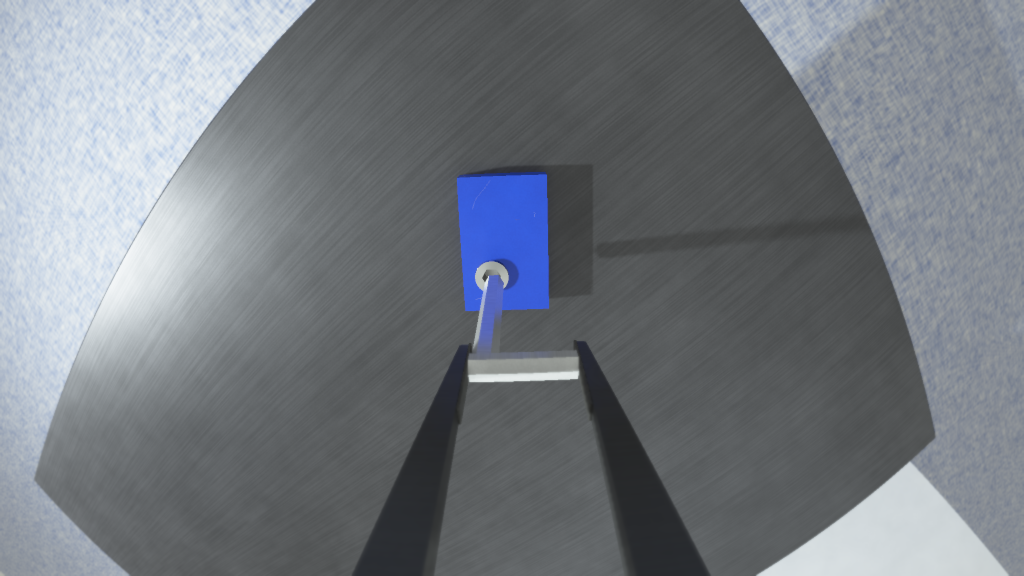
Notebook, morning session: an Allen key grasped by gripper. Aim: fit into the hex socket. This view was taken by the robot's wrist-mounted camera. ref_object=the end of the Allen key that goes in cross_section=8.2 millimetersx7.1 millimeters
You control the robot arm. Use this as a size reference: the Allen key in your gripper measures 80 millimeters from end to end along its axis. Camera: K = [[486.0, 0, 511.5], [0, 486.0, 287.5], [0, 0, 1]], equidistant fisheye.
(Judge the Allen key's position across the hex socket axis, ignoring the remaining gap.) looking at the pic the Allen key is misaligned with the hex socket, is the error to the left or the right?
to the right
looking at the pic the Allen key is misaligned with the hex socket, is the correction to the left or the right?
to the left
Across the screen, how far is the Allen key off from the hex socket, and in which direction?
1 mm to the right
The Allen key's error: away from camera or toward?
Toward the camera.
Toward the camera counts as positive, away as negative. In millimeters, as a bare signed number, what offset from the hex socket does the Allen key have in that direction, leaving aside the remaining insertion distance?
2
